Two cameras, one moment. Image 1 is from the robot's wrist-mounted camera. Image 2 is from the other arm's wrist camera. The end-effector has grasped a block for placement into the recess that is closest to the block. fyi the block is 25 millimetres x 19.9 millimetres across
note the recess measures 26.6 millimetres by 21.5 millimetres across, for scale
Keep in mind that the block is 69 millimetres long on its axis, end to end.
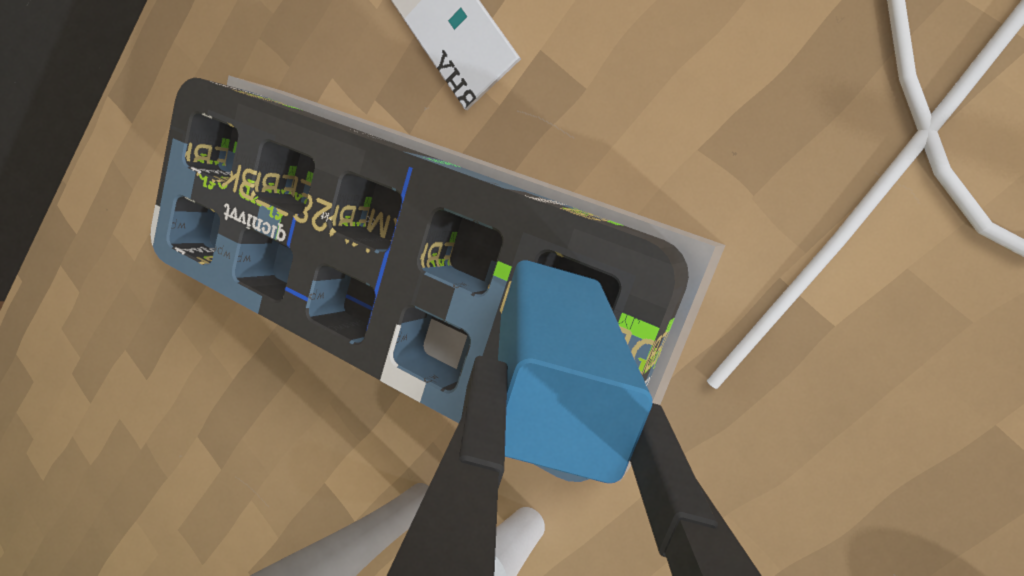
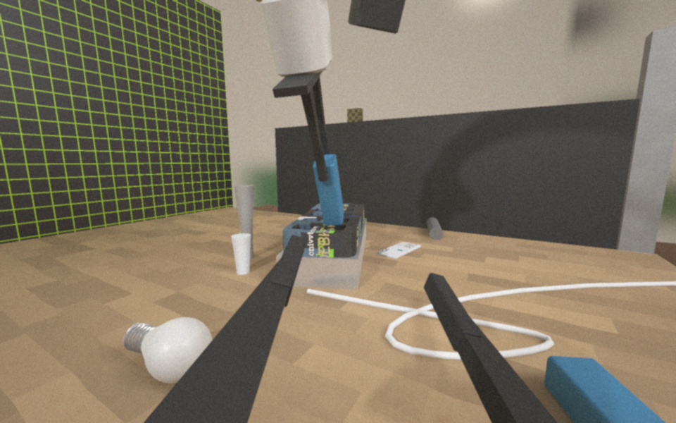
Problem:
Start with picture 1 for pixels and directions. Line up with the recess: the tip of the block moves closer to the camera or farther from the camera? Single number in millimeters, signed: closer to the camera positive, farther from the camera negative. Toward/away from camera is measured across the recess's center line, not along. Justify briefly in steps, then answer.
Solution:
Picture 1: tip at [550, 302], recess at [568, 298]
Picture 2: tip at [334, 218], recess at [335, 226]
Let g be the gap along the axis, d the offset away from picture 1's camera, and s the offset downward in picture 1
s ≈ -0.3 mm
In picture 1 it looks 5.2 mm out along the axis: 0.34 g + 0.94 d = 5.2
In picture 2 it looks 9.5 mm out along the axis: 0.98 g + 0.19 d - 0.1 s = 9.5
Solving: g = 9.2 mm, d = 2.2 mm
Answer: 2.2
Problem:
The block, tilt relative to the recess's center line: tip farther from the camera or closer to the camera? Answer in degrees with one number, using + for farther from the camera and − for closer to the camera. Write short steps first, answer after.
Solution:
Tip at [550, 302]
50 mm back along its center line: [563, 377]
If it were straight, that would be at [466, 324]
The difference has a component of 68.5 px closer to the camera
At about 4.3 px/mm, that's 68.5 / 4.3 = 15.9 mm
Its rear end leans asin(15.9 / 50) = 19° that way, so its tip points farther from the camera
Answer: 19
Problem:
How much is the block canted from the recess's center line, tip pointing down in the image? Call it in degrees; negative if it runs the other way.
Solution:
-18
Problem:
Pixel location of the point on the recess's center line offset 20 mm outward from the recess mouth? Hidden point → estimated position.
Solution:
[543, 304]
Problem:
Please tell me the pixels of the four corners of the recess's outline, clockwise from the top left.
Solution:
[540, 248], [622, 280], [596, 348], [518, 313]
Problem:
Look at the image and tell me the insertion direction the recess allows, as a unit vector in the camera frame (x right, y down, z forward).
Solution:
[0.42, -0.08, 0.90]
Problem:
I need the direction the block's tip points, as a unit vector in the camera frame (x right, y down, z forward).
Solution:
[0.02, -0.29, 0.96]
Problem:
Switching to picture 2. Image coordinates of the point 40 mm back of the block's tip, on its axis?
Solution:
[329, 186]
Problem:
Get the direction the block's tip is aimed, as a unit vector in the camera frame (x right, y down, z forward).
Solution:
[0.13, 0.81, 0.58]
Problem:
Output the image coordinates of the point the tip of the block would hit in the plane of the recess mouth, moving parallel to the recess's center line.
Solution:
[334, 226]
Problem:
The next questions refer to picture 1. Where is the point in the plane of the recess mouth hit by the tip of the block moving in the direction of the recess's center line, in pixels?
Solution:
[561, 299]
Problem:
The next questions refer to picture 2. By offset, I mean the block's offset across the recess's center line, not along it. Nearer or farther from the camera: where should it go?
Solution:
nearer
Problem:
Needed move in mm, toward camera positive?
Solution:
2.0 mm
